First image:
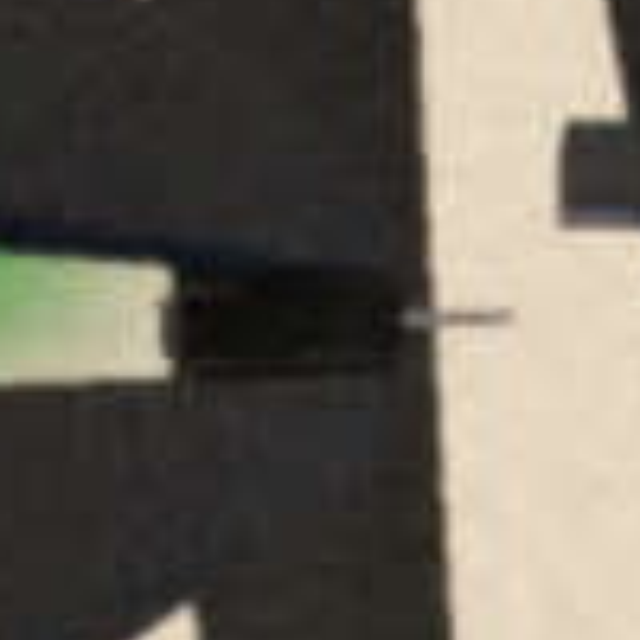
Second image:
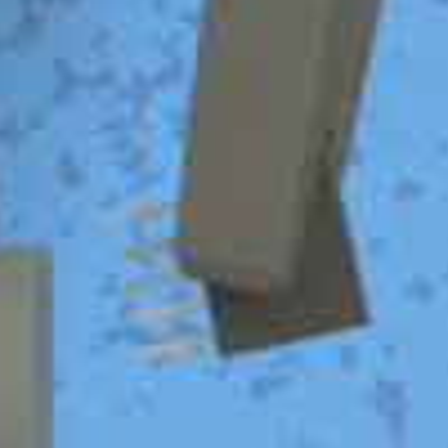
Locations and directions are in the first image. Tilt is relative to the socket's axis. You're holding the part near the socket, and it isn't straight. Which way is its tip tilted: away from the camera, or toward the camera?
away

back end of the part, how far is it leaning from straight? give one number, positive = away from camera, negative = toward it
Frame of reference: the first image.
-13°

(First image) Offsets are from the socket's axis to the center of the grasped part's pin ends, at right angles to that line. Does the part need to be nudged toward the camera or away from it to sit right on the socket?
Away from it

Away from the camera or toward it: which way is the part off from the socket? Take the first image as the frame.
toward

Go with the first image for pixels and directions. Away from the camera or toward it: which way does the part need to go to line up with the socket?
away

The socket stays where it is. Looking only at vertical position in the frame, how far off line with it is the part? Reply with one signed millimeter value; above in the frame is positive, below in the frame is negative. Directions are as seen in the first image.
-10.3 mm
